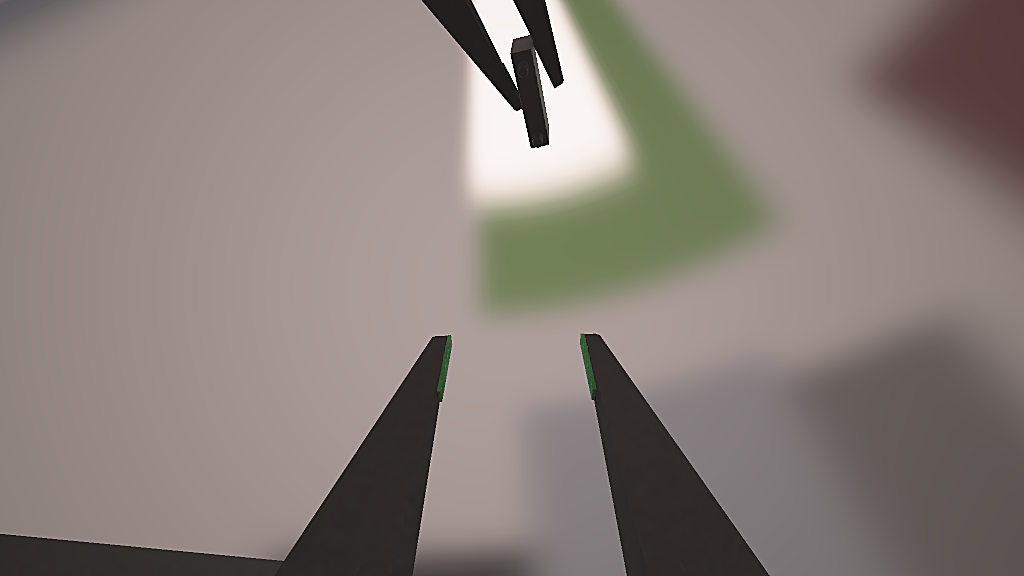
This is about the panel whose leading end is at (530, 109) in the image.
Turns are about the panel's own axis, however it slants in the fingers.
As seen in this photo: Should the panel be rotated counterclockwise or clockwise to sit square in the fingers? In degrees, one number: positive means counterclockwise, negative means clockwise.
19
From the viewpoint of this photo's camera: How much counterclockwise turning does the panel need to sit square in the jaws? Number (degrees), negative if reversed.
19
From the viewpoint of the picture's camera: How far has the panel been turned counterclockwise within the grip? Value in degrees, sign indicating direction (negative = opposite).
-19
